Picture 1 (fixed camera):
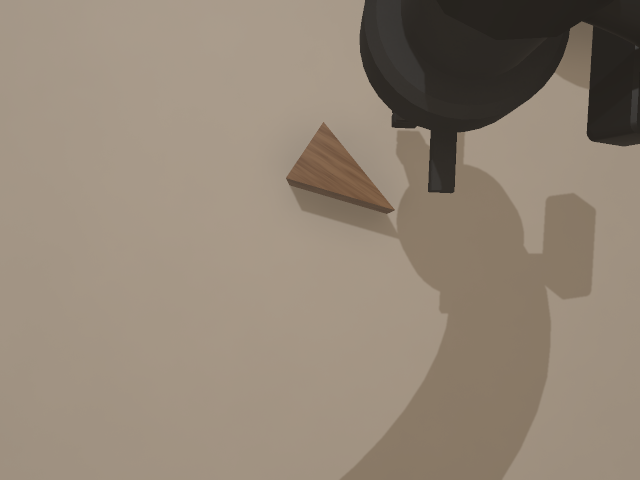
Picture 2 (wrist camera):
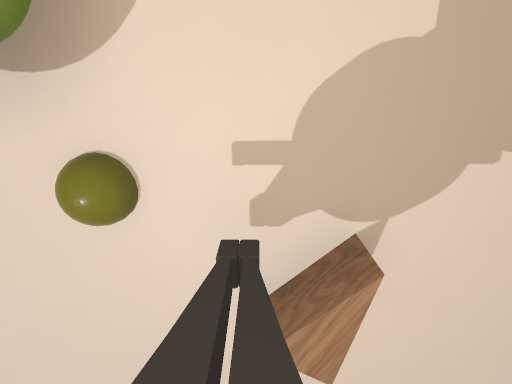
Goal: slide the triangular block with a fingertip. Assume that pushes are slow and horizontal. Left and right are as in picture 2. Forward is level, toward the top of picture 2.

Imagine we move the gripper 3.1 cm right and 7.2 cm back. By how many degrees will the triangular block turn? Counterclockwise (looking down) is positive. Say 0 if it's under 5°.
51

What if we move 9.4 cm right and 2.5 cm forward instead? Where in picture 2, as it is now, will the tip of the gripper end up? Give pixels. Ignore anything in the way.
(447, 208)

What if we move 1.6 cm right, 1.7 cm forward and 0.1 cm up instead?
(274, 222)
